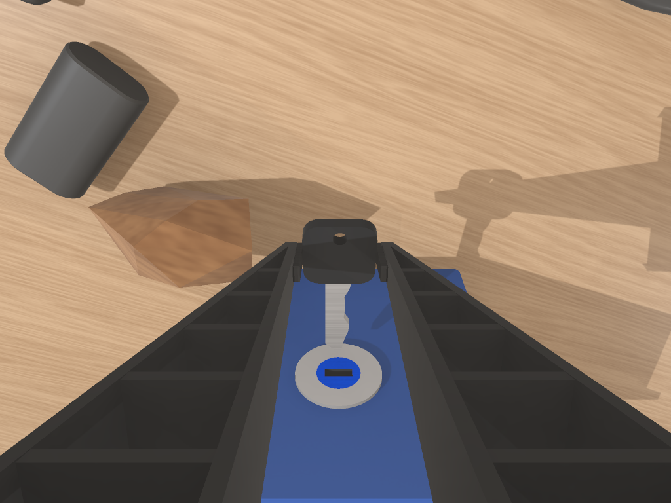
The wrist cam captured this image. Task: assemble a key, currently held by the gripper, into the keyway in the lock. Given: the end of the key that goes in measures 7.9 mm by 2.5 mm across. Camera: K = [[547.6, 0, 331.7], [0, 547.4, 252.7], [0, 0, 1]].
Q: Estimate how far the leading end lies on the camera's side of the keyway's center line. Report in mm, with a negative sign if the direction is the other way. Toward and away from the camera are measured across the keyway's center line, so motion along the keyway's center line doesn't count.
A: -8
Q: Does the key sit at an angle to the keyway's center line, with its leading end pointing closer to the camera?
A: No
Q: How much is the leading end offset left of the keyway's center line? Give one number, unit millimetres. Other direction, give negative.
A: 0
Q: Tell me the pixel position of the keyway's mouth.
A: (338, 372)
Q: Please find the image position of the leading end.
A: (337, 346)
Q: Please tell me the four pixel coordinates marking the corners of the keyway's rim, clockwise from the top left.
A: (324, 368), (352, 368), (352, 376), (324, 376)
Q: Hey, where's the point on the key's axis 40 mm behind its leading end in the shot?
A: (339, 251)
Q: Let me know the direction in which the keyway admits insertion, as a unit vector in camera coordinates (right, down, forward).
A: [0.00, 0.85, 0.53]
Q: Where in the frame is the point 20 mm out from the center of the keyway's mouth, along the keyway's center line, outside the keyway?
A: (338, 323)
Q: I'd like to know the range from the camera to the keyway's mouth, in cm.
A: 17.6 cm
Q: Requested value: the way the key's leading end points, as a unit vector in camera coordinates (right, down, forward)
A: [-0.01, 0.77, 0.64]
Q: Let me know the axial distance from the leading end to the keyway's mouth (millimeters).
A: 4 mm
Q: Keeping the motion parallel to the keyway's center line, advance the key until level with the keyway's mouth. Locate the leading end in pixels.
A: (337, 354)
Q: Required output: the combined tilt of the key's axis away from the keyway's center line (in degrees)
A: 7°
